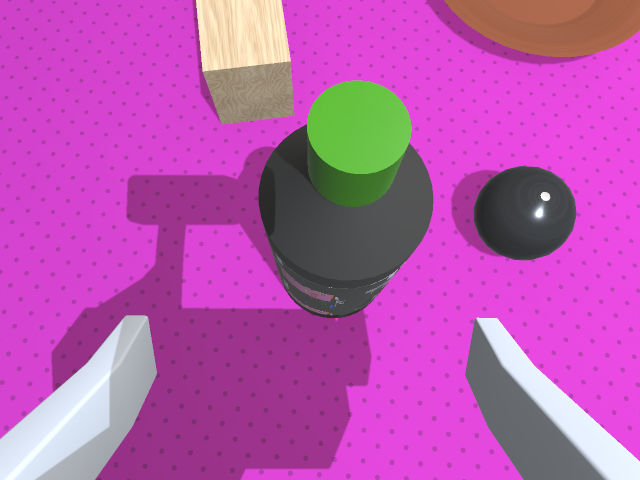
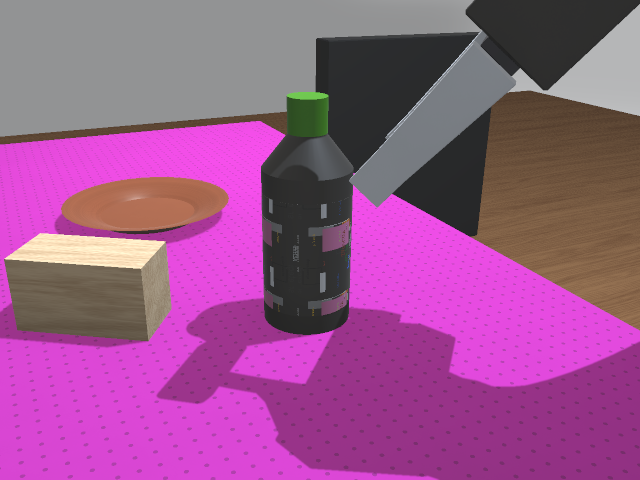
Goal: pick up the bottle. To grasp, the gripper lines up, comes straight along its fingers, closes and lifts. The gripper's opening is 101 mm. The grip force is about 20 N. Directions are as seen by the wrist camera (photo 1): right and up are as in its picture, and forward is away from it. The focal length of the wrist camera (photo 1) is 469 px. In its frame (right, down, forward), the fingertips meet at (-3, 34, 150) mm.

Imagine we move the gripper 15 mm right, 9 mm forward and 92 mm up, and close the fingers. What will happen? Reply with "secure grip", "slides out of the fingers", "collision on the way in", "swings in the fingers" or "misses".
secure grip

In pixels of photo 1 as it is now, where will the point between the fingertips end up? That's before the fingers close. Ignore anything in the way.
(356, 69)

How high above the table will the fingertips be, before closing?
141 mm

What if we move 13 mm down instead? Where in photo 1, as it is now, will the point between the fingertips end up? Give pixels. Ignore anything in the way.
(312, 388)

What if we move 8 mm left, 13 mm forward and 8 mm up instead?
(289, 315)

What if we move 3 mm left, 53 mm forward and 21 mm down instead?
(307, 367)

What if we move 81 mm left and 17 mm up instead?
(56, 295)
